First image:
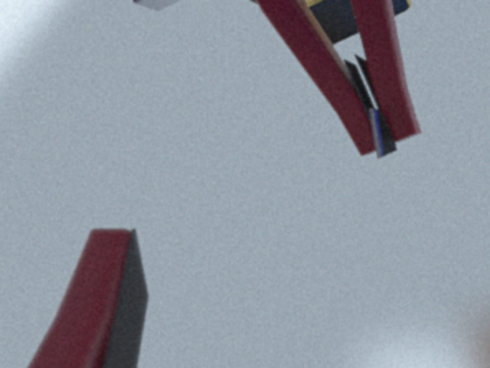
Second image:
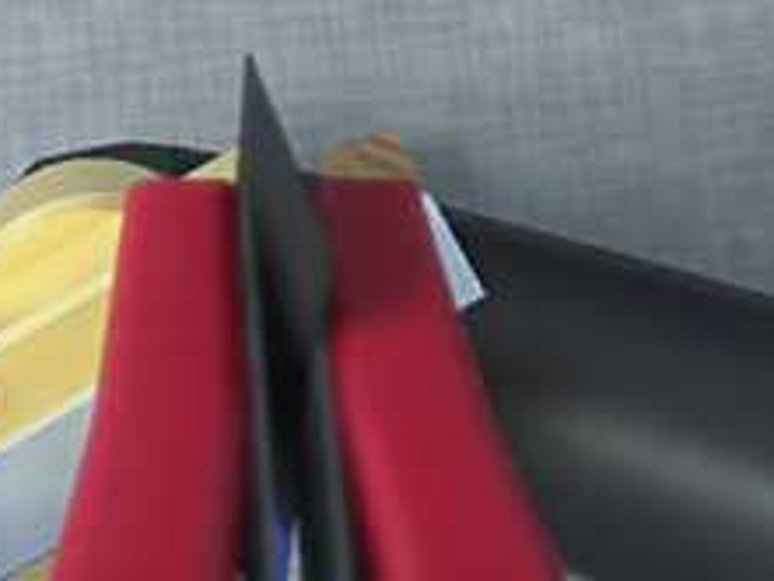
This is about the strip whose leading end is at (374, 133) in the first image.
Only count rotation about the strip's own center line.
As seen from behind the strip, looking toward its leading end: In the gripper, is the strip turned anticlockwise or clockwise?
Anticlockwise

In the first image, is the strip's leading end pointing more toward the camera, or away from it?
Toward
